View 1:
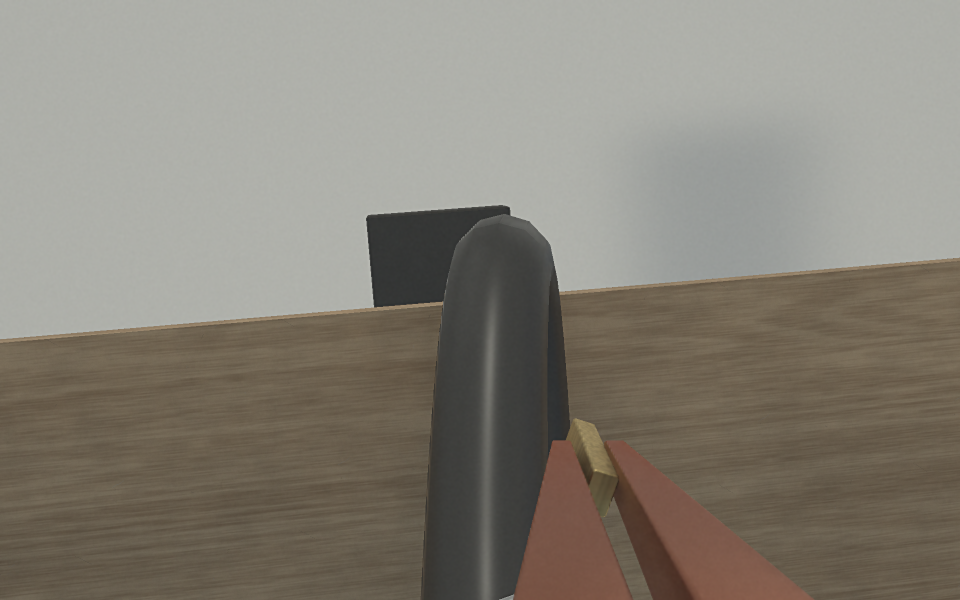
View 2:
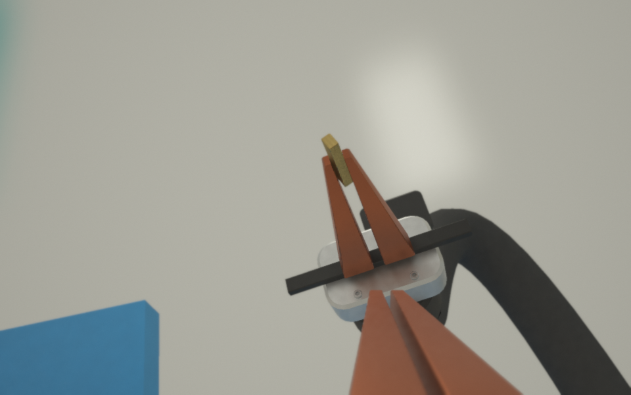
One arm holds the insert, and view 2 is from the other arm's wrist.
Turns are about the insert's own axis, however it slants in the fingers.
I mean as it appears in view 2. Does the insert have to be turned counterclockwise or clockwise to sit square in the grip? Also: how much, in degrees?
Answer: clockwise, 18.4 degrees

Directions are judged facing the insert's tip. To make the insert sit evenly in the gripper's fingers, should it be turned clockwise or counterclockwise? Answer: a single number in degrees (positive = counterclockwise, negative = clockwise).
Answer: -18.4

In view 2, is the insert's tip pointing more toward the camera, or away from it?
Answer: toward

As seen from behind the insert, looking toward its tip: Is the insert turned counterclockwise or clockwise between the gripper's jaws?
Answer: clockwise
